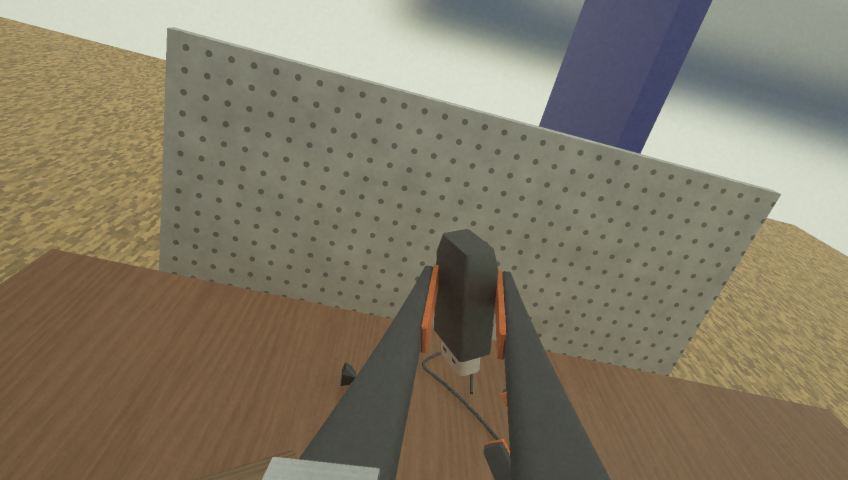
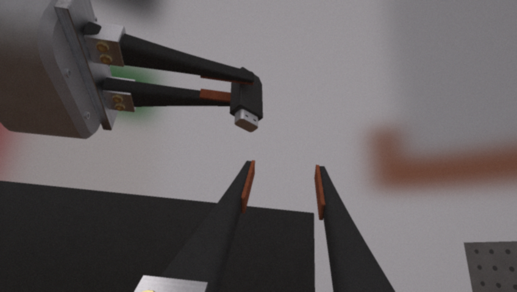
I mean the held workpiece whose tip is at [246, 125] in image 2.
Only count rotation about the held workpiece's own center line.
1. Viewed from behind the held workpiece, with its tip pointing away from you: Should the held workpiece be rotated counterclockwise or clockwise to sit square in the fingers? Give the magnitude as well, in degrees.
clockwise, 30.8 deg
